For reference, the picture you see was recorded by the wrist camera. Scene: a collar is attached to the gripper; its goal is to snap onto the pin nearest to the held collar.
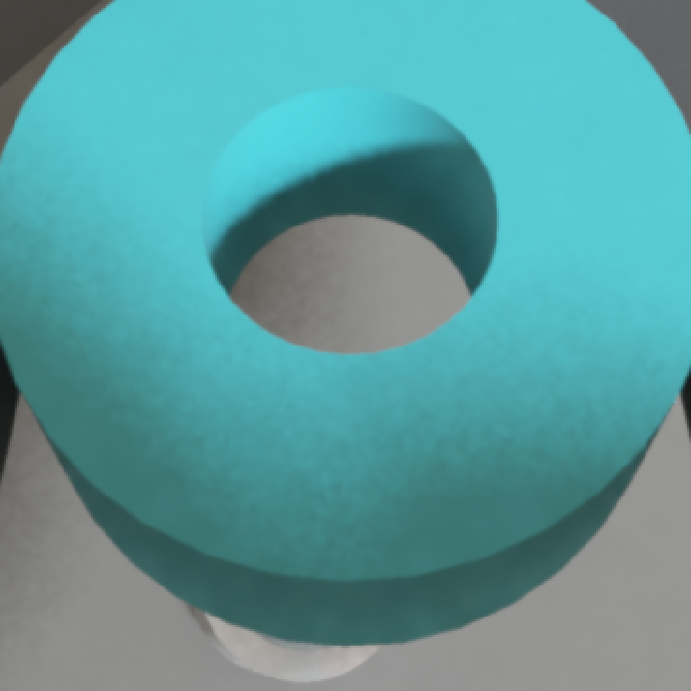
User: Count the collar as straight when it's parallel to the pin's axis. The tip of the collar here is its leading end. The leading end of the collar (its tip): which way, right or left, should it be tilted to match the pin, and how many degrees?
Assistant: Left, 6.8°
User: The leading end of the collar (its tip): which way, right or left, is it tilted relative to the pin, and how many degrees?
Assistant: Right, 6.8°
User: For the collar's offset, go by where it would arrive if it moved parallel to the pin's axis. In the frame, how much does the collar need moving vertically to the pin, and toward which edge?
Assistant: 13.4 mm, toward the bottom edge
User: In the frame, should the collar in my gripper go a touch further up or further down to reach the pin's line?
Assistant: down
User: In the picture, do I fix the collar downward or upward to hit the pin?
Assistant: Fix it downward in the picture.
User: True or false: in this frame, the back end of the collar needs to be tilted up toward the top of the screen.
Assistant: False
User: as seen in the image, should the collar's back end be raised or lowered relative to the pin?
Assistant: it should be lowered.
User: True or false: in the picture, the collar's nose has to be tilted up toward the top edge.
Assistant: True
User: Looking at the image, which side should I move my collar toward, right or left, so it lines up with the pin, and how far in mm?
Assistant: Left, 0.8 mm
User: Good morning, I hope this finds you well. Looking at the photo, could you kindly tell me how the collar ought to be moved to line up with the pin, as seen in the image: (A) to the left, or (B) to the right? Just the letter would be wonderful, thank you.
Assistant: A
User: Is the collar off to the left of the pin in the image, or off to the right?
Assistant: It's off to the right.
